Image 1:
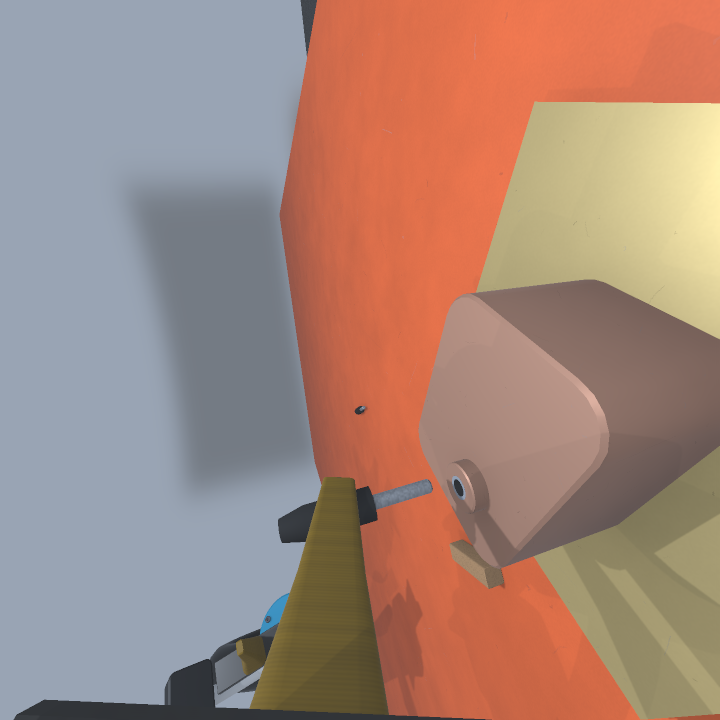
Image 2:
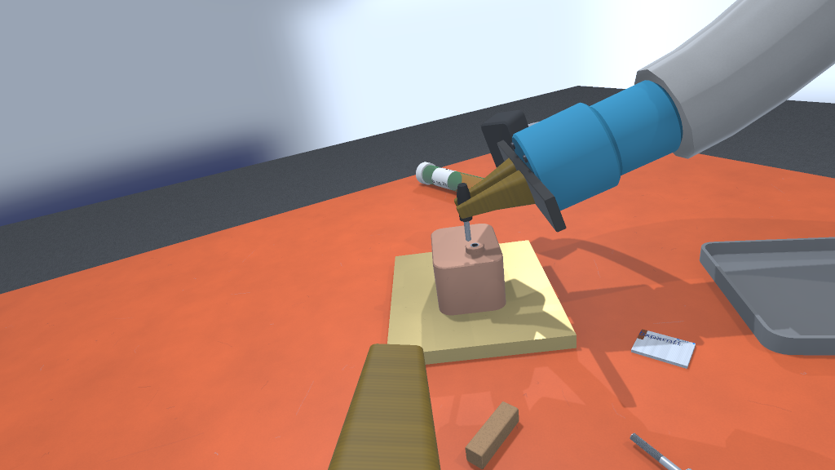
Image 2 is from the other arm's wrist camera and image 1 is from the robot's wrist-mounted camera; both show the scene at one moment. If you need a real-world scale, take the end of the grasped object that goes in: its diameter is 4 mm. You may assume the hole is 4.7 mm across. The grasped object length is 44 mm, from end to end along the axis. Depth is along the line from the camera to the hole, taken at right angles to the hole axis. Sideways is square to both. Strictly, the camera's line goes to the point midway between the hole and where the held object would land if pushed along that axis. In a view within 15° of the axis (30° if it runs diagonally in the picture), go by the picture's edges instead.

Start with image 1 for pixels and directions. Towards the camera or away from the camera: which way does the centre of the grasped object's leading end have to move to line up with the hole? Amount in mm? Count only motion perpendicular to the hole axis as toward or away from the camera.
Towards, 4.6 mm

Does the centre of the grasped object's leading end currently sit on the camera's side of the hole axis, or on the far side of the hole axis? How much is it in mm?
Far side, 4.6 mm

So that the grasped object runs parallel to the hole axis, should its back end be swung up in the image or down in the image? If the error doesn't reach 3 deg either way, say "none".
none

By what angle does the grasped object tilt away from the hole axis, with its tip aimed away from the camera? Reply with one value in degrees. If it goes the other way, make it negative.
-5

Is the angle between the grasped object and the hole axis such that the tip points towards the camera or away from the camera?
Towards

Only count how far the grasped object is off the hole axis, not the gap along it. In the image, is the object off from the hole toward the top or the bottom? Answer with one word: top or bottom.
top

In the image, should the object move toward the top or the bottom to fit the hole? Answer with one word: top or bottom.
bottom
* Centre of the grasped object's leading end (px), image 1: (430, 485)
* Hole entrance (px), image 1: (458, 487)
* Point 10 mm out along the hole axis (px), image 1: (426, 496)
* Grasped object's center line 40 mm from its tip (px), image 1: (296, 526)
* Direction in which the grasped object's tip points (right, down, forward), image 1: [0.96, -0.21, 0.17]
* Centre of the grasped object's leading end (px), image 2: (468, 240)
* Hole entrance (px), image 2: (474, 245)
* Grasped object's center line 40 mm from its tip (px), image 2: (462, 190)
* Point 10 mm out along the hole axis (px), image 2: (473, 232)
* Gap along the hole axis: 6.0 mm
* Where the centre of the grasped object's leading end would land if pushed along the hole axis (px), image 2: (469, 247)
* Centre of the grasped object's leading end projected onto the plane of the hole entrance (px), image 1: (448, 480)

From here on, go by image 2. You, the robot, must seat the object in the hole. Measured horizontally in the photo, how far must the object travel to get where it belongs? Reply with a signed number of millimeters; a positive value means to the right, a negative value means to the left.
+4.1 mm
